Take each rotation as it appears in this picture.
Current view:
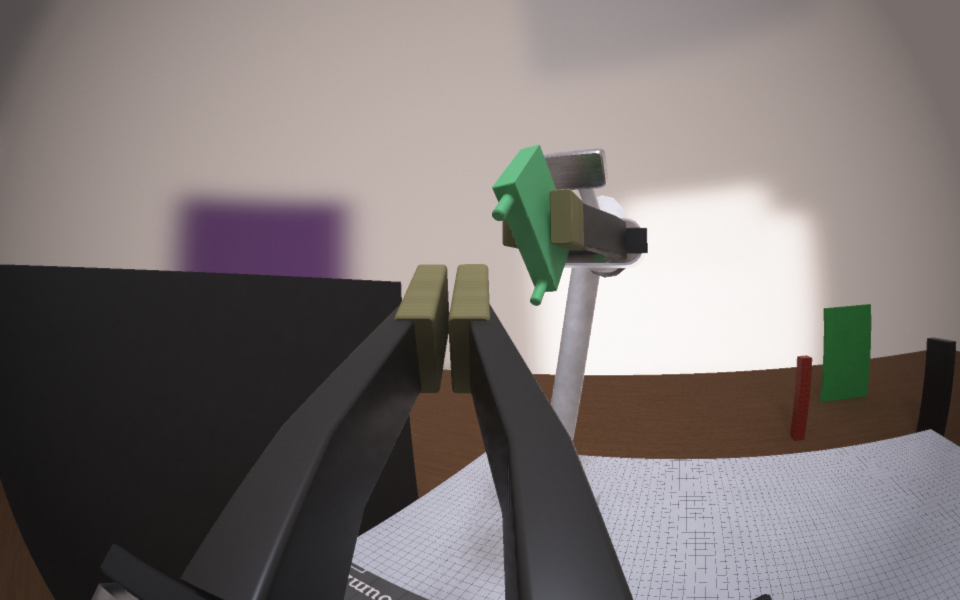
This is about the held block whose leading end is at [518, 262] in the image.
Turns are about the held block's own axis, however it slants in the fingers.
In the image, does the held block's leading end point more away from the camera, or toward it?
Toward
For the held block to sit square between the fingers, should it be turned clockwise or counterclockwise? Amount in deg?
6.2° clockwise
